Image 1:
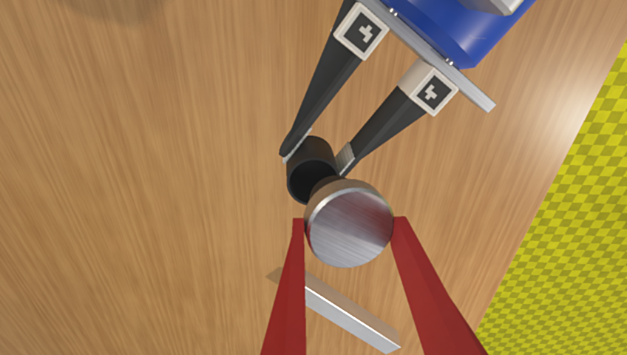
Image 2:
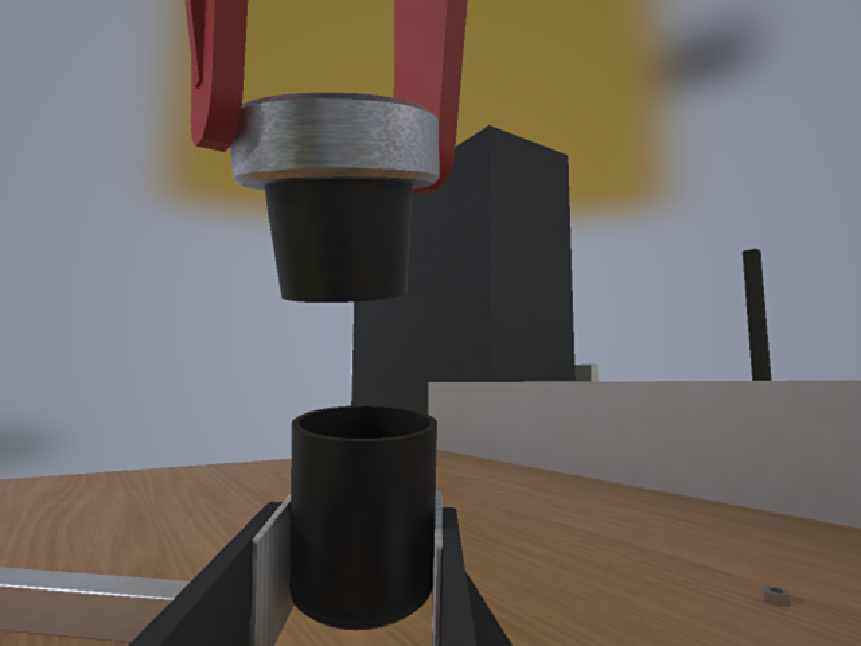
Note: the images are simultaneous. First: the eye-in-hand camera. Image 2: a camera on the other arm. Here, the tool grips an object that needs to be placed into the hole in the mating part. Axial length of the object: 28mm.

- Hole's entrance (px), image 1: (313, 182)
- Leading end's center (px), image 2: (345, 293)
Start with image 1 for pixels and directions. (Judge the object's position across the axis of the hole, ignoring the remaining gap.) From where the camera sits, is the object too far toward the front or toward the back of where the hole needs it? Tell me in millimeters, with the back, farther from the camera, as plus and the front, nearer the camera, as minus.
-3 mm
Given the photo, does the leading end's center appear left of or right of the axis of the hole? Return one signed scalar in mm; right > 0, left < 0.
+7
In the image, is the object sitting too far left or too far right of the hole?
Right
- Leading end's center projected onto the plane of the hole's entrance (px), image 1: (327, 174)
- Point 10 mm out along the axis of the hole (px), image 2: (366, 366)
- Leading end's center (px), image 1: (333, 198)
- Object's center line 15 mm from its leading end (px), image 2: (340, 201)
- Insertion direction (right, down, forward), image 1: [-0.06, -0.45, 0.89]
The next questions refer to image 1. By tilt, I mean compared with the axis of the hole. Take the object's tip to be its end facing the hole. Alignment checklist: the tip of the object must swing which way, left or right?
right
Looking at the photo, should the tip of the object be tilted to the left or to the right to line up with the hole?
To the right.
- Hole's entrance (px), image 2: (365, 420)
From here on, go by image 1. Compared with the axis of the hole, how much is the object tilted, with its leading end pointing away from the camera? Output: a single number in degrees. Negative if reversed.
+4
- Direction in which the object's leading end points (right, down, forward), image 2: [0.02, 0.98, 0.18]
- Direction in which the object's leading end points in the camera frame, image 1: [-0.18, -0.36, 0.92]
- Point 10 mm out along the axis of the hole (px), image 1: (315, 192)
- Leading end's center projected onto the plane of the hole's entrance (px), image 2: (342, 430)
